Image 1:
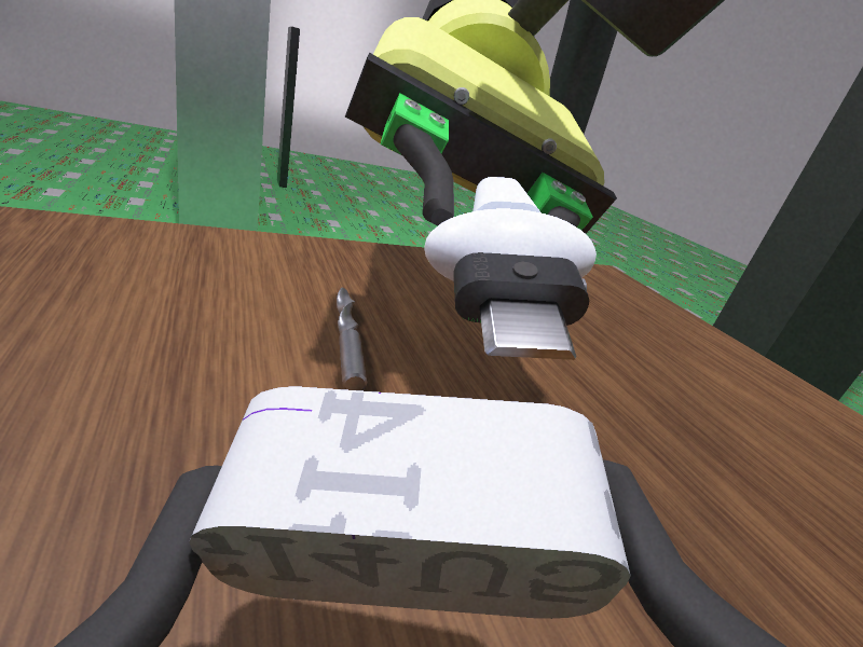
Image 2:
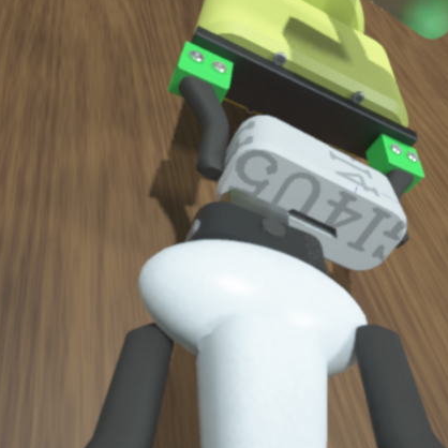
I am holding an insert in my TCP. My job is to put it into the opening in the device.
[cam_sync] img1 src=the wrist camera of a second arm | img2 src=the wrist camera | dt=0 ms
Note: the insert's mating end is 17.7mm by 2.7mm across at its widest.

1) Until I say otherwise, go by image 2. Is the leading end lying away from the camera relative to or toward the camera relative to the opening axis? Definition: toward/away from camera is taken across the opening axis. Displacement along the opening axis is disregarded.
Toward
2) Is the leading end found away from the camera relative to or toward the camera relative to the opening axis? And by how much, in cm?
1.74 cm toward
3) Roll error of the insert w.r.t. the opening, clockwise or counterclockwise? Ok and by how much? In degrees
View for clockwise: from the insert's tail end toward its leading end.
2° counterclockwise
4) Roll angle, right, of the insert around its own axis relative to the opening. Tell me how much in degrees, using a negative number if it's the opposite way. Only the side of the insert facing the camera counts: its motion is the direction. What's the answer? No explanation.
-2
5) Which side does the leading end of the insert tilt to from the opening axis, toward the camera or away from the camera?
Toward
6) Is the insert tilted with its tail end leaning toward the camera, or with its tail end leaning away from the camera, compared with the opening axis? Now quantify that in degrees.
2° away
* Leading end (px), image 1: (532, 353)
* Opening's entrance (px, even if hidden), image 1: (414, 445)
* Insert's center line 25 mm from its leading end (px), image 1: (515, 274)
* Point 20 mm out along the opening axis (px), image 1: (422, 360)
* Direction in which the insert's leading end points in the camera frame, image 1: [0.00, 0.67, -0.74]
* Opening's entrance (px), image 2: (312, 223)
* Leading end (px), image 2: (258, 202)
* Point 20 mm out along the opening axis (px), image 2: (318, 267)
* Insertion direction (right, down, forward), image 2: [-0.02, -0.47, 0.88]
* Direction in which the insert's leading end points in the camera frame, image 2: [-0.07, -0.50, 0.87]
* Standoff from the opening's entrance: 1.68 cm
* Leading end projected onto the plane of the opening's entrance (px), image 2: (260, 170)
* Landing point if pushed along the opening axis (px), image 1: (543, 428)
